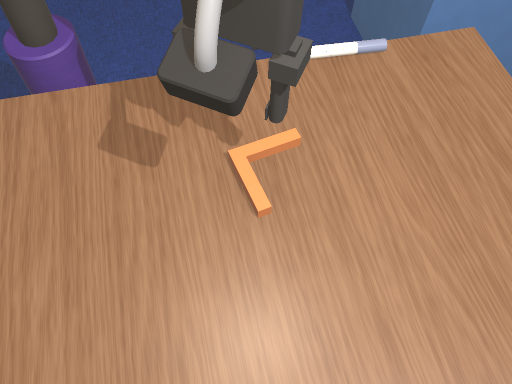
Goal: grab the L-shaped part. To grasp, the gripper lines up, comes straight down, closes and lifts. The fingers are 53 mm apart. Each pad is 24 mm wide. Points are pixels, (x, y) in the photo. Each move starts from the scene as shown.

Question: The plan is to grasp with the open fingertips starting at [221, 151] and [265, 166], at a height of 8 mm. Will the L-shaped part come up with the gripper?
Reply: Yes.

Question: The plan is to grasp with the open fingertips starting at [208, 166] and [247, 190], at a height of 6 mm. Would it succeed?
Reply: No.

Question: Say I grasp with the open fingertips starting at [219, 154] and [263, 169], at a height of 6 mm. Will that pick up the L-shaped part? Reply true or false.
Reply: true

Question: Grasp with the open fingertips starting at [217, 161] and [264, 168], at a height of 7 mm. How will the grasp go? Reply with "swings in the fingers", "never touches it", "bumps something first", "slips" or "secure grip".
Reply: secure grip

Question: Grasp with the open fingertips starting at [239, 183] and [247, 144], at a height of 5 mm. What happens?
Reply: A finger hits the L-shaped part on the way in.

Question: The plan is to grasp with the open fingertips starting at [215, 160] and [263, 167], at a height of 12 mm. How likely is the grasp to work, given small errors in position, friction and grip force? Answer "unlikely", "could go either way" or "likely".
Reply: could go either way
